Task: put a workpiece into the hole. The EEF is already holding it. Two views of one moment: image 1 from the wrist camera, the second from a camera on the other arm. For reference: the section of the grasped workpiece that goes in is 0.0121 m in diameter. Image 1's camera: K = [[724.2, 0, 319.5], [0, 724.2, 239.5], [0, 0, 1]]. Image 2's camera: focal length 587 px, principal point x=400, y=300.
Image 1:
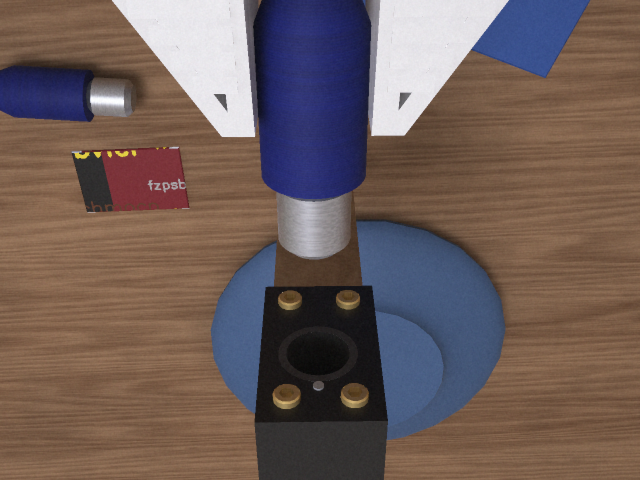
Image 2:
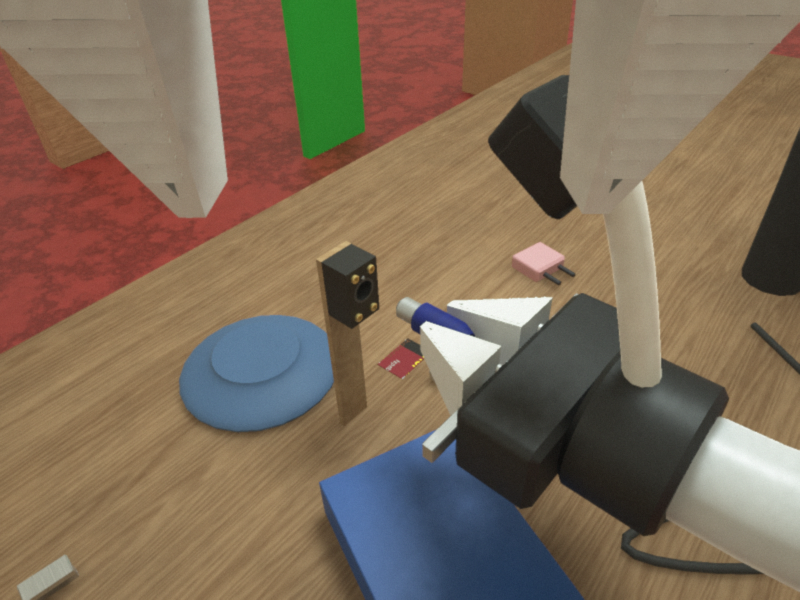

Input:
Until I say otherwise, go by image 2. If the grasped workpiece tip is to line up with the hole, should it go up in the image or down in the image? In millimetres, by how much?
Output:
down, 2.3 mm
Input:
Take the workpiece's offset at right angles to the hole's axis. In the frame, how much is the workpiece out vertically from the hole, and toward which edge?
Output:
2.3 mm, toward the top edge
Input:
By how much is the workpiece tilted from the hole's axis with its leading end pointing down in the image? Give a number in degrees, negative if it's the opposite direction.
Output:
0
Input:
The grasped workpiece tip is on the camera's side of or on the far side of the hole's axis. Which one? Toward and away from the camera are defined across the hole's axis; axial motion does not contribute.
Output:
camera's side
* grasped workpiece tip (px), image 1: x=314, y=244
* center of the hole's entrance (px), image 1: x=318, y=352
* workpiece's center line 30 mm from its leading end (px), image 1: x=312, y=75
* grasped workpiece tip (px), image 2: x=401, y=306
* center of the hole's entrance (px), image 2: x=364, y=290
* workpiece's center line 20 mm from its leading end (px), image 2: x=430, y=322
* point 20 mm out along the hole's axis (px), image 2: x=390, y=305
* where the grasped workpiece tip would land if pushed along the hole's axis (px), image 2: x=364, y=285
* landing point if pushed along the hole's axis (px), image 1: x=315, y=363
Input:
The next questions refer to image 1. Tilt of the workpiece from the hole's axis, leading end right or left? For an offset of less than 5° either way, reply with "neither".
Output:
neither
